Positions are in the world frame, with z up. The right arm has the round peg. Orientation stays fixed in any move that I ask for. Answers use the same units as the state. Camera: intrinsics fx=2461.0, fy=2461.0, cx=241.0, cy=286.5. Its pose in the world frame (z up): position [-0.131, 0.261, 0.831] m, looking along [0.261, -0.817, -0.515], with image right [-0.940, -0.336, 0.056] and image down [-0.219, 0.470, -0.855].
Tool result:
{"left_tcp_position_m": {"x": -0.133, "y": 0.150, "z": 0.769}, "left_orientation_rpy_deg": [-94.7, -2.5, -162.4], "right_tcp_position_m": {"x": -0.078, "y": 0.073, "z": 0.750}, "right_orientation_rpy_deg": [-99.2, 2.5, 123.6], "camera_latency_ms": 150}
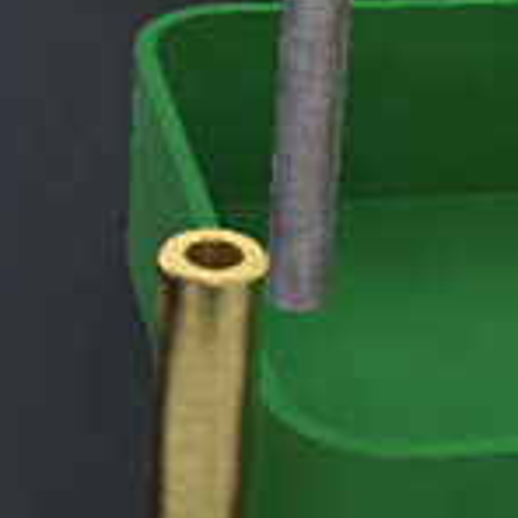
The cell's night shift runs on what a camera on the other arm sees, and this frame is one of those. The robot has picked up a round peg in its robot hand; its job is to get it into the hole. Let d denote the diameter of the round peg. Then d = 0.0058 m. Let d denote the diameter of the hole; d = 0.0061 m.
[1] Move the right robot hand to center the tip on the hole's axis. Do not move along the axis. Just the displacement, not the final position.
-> {"x": 0.013, "y": -0.013, "z": 0.000}
